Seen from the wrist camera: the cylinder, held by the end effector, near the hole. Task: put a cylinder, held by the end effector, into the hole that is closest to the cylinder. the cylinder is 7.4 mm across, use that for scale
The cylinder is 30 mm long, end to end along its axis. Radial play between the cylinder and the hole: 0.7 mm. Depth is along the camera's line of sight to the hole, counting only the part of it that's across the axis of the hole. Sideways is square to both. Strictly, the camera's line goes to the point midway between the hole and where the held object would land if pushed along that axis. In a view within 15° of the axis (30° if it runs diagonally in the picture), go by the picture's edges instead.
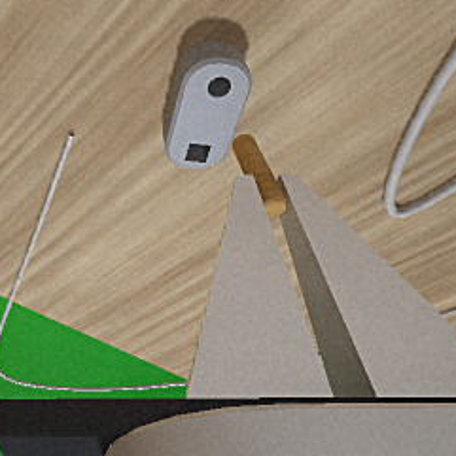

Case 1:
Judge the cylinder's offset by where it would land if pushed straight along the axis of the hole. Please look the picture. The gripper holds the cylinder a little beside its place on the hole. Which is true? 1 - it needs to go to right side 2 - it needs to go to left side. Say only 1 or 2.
2

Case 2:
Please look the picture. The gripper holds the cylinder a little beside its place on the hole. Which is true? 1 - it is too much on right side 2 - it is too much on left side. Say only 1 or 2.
1

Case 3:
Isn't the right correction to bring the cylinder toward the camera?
Yes

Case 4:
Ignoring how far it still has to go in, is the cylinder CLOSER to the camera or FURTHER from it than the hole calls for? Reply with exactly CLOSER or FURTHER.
FURTHER

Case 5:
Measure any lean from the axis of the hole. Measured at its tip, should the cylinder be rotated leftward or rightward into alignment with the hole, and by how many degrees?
Rightward, 3.9°

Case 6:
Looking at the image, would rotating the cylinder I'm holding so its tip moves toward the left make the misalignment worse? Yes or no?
Yes

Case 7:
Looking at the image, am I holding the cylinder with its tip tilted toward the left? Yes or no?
Yes
